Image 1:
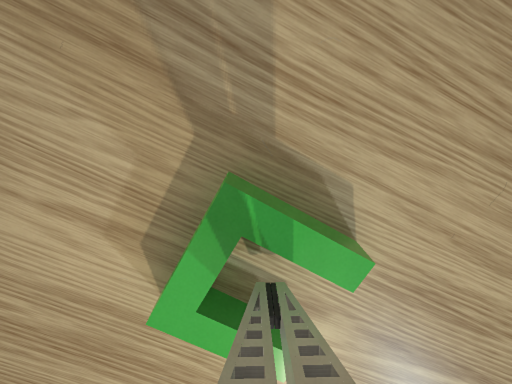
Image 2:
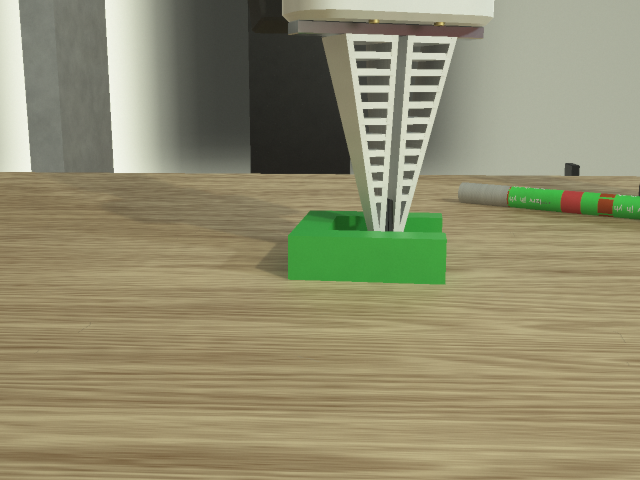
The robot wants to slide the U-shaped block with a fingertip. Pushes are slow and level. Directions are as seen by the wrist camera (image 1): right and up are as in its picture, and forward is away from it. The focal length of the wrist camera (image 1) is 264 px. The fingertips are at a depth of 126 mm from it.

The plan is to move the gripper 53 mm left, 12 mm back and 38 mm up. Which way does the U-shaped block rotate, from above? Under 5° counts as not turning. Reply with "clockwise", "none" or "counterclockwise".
none

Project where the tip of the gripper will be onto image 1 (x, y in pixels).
[149, 210]

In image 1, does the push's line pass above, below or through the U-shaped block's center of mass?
Through it
